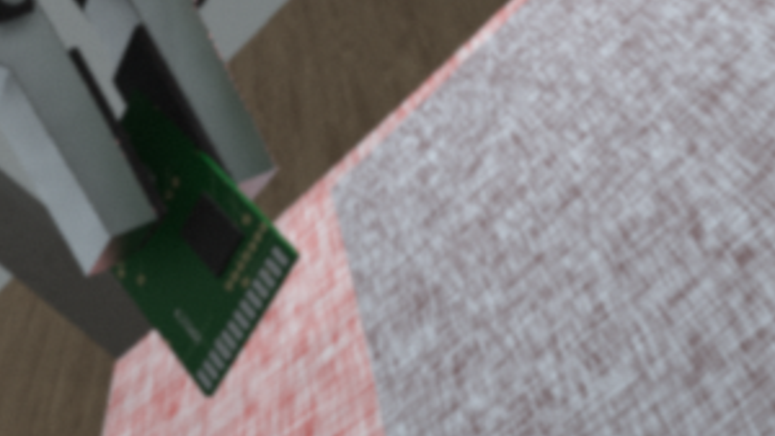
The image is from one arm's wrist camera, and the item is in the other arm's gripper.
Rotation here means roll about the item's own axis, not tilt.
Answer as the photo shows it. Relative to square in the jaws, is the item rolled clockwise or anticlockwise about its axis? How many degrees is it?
32 degrees clockwise
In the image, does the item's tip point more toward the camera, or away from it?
toward
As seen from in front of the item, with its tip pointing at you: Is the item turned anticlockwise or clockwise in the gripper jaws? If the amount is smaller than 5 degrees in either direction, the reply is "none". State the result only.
clockwise
